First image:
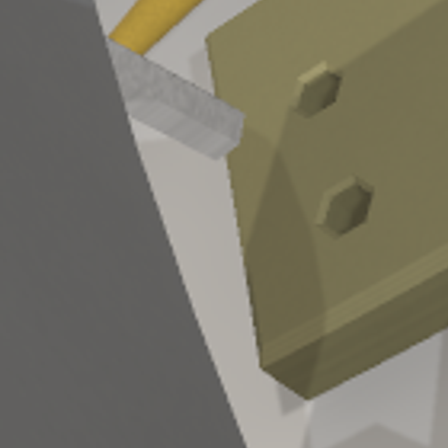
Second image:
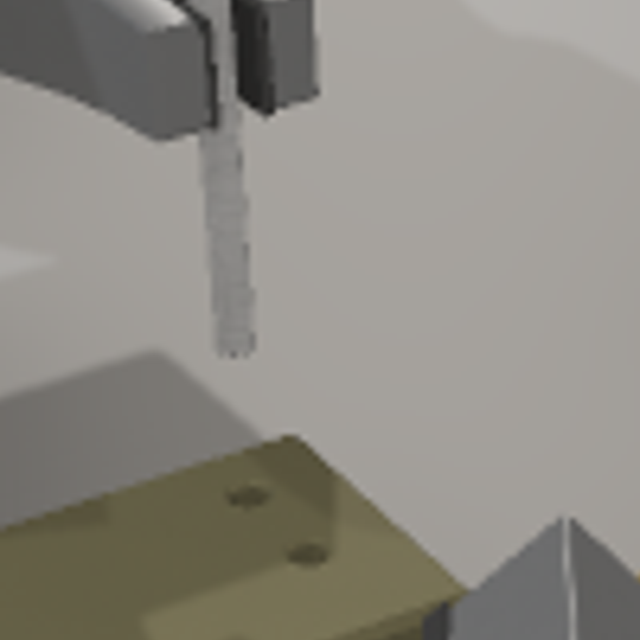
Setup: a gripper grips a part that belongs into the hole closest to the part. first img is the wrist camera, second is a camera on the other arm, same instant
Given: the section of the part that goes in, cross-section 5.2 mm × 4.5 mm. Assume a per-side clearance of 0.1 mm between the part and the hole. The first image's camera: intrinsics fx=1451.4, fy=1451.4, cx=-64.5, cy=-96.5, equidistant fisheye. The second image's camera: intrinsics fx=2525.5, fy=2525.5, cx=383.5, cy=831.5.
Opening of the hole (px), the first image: (344, 206)
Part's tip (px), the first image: (224, 132)
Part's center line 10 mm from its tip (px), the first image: (144, 90)
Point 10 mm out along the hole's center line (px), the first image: (283, 154)
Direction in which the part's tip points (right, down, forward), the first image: [0.76, 0.43, 0.49]
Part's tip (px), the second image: (235, 351)
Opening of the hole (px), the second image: (249, 493)
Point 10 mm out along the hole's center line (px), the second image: (243, 421)
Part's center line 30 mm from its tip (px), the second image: (216, 93)
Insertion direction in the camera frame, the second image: [0.04, 0.78, 0.63]
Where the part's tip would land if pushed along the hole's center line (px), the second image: (247, 483)
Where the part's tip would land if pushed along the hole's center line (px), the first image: (340, 229)
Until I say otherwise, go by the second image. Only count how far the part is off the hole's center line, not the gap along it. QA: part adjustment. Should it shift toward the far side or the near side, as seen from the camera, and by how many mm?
Near side, 2 mm
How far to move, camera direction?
2 mm toward the camera.
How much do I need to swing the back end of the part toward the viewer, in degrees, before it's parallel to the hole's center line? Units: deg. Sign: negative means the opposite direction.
10.0
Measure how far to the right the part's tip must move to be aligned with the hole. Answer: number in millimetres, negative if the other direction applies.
0
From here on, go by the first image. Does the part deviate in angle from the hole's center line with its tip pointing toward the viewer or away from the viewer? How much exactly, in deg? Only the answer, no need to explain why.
Away, 5.5°
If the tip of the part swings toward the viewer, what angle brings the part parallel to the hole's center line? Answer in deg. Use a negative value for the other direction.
5.5
